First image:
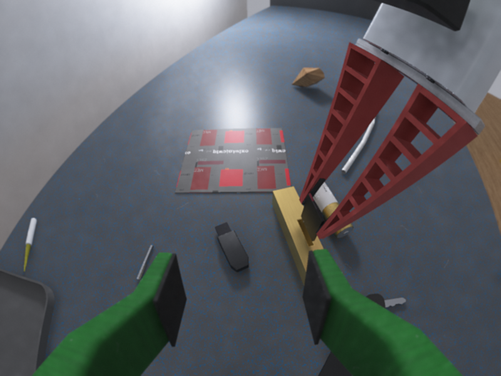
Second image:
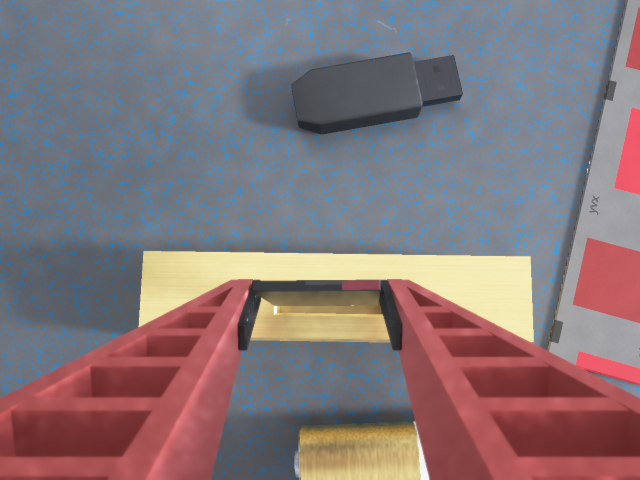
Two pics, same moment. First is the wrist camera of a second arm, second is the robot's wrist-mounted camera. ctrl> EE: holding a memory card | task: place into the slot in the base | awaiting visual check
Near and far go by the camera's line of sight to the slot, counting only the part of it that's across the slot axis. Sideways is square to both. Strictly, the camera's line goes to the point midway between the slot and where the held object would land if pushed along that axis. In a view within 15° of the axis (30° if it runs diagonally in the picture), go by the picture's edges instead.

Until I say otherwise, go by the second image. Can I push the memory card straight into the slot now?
No. Swing the memory card's top 3° right, pivoting on its leading end. Shift the memory card 1.0 mm right. Then guide it straight in.
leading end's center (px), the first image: x=307, y=228
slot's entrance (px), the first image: x=305, y=231
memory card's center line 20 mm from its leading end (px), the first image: x=312, y=215
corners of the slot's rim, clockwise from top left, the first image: x=297, y=219, x=302, y=218, x=313, y=244, x=309, y=246
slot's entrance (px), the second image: x=330, y=304
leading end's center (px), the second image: x=326, y=301
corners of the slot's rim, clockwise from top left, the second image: x=276, y=294, x=384, y=296, x=384, y=314, x=276, y=312
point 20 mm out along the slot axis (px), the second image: x=330, y=296
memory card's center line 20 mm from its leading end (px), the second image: x=320, y=292
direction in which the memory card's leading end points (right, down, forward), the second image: [0.07, 0.18, 0.98]
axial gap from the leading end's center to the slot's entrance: 7.4 mm
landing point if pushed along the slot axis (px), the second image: x=326, y=304
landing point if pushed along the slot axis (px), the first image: x=305, y=232
